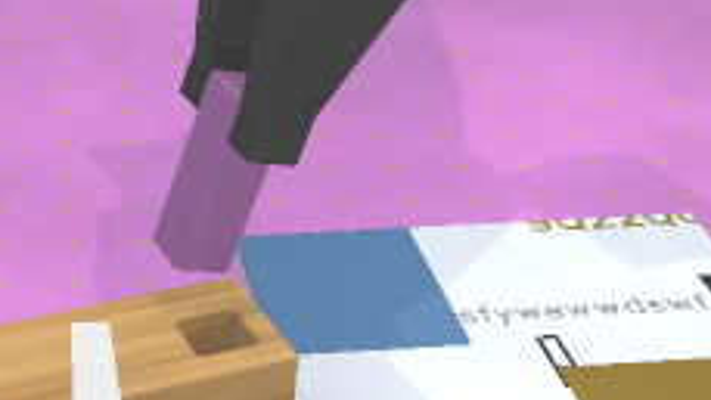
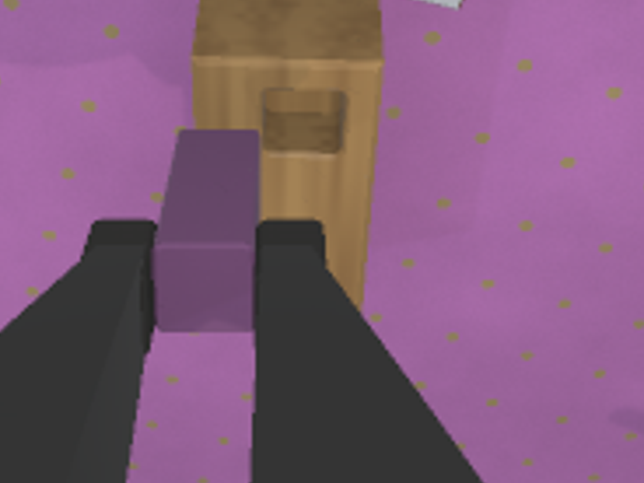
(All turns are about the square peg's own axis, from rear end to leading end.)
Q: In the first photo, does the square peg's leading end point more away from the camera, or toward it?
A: away
